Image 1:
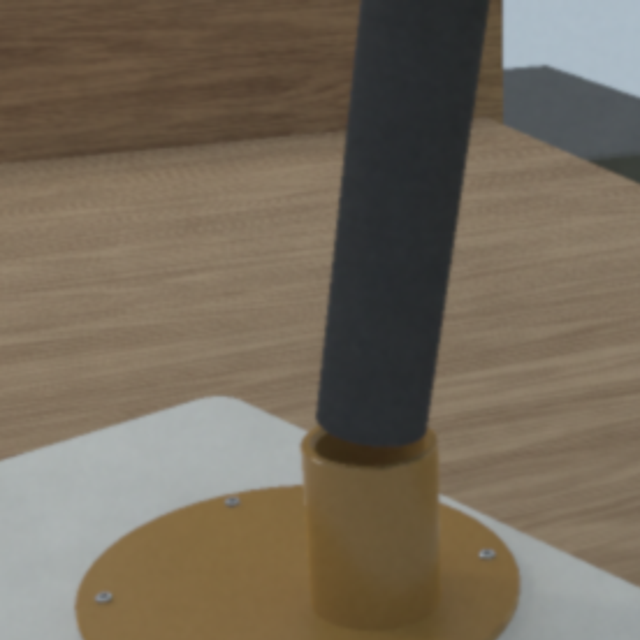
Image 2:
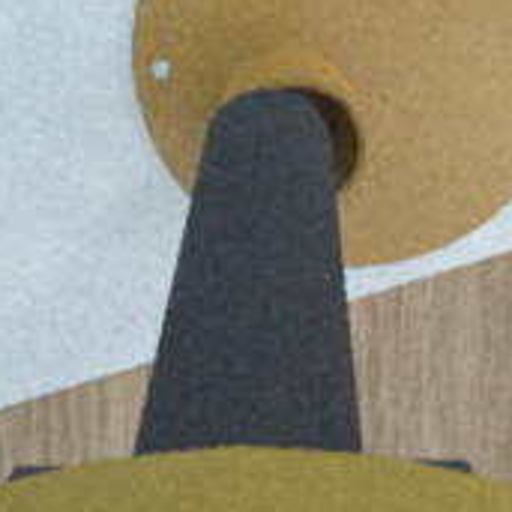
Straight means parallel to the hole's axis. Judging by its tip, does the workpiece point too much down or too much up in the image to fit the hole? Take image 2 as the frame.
up
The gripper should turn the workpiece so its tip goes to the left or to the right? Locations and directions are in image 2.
So the tip goes to the left.
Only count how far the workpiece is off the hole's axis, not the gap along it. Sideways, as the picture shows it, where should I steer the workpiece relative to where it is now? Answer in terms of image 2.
Further right
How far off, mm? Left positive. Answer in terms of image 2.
7 mm
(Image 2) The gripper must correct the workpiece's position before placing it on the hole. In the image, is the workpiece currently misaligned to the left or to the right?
To the left
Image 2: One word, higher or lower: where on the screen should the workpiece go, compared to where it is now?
lower
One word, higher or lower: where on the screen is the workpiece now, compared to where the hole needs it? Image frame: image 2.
higher
